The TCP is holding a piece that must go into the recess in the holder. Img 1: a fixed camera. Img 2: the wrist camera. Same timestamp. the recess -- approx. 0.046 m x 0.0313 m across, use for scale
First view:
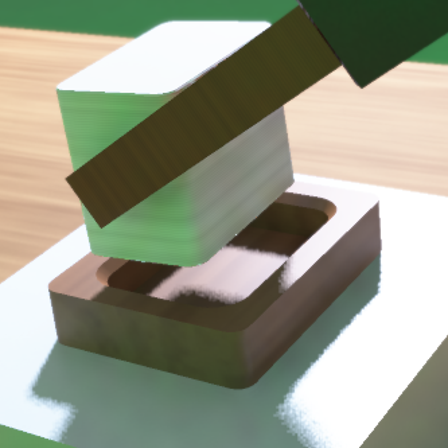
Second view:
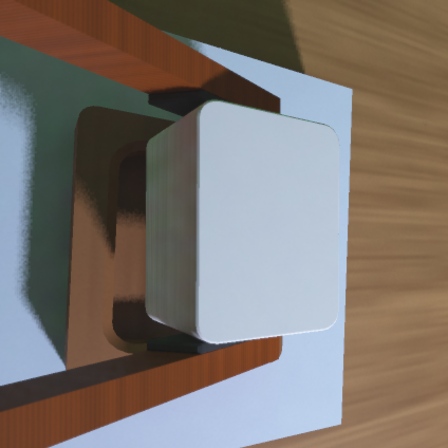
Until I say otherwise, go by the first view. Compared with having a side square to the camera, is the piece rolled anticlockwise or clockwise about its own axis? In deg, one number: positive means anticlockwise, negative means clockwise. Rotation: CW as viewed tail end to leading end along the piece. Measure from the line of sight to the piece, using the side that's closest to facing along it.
-35

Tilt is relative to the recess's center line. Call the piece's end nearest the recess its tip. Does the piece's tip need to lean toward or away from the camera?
It needs to lean away from the camera.

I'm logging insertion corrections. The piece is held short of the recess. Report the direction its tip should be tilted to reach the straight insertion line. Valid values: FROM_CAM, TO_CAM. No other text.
FROM_CAM

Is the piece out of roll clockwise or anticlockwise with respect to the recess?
Anticlockwise

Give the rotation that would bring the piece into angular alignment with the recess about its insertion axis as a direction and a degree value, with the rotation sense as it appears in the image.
clockwise 2 deg

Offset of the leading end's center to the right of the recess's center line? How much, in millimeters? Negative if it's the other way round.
-4.3

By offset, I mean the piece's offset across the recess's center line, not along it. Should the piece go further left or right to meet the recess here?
right

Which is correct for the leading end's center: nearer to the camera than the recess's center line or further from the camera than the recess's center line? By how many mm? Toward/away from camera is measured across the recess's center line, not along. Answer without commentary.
Nearer, 2.4 mm

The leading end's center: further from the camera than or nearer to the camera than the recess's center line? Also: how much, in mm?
Nearer, 2.4 mm

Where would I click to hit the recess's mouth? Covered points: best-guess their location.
(220, 239)

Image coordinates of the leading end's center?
(196, 215)

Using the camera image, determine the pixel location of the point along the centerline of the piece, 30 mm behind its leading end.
(171, 77)

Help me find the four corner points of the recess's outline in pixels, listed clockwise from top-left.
(94, 277), (215, 184), (336, 204), (226, 306)

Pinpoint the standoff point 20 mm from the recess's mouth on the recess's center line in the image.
(209, 152)

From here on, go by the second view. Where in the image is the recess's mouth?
(193, 248)

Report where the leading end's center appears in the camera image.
(211, 230)

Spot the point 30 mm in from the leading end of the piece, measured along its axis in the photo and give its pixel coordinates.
(265, 225)

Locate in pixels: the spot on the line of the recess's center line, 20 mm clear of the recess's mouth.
(216, 248)

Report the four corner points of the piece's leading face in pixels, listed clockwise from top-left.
(146, 132), (267, 152), (266, 312), (145, 323)

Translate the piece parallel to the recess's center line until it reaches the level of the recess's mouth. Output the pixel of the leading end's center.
(203, 231)

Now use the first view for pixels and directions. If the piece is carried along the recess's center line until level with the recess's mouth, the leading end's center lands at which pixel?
(200, 247)

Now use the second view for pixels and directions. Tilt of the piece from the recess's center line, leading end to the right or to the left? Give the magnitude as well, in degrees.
Left, 4°

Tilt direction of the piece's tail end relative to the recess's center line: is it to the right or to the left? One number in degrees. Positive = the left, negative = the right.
-4
